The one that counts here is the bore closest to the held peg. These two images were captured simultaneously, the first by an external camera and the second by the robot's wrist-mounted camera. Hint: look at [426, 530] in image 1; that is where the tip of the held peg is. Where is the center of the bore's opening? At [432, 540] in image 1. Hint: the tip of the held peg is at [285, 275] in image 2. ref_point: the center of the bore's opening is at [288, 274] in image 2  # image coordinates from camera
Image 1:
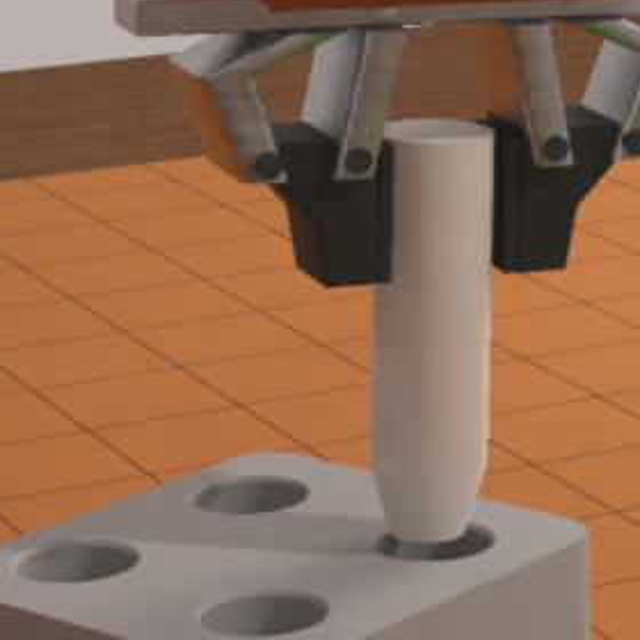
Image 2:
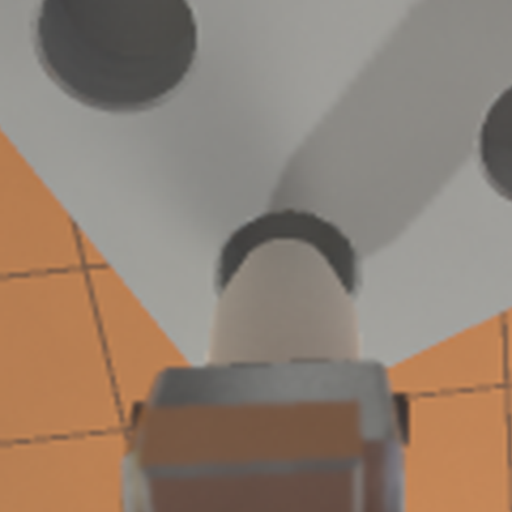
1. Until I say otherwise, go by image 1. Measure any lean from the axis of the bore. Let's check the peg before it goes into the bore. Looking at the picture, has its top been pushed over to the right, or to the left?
Right
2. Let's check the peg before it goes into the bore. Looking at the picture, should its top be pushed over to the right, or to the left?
Left
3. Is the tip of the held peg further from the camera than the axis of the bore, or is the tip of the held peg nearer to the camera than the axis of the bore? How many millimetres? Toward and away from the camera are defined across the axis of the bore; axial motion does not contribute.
nearer, 0.7 mm
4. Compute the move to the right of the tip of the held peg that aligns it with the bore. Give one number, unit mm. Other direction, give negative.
1.0
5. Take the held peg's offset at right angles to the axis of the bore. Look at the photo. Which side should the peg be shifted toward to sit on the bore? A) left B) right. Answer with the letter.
B
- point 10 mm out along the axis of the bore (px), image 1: [431, 484]
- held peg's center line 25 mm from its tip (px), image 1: [429, 389]
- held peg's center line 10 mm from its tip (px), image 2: [285, 317]
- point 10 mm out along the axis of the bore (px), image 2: [288, 313]
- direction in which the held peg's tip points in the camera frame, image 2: [-0.08, -0.53, 0.84]
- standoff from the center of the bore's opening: 2.0 mm
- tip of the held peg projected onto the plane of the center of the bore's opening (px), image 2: [285, 268]
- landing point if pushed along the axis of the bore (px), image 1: [427, 541]
